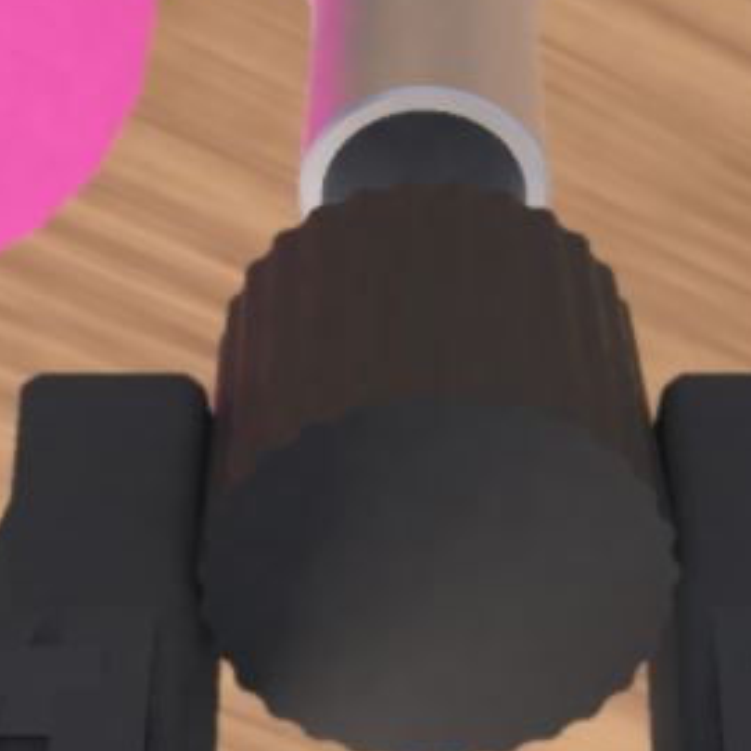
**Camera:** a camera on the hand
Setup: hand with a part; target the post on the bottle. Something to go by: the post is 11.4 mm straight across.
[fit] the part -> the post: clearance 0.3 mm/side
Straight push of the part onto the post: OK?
No. Swing the part's back end 4 degrees away from the camera, pivoting on its leading end. Then push it straight on.

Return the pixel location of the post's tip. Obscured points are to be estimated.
[424, 200]

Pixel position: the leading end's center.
[427, 364]

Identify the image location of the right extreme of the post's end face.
[549, 201]

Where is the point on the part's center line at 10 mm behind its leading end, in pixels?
[435, 514]

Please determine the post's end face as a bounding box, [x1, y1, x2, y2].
[298, 89, 549, 302]

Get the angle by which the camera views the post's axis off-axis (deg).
33 degrees

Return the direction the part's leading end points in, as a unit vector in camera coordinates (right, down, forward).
[-0.03, -0.62, 0.78]

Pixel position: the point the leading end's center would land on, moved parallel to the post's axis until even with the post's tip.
[428, 200]

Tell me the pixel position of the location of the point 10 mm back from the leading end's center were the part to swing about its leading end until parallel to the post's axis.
[427, 529]
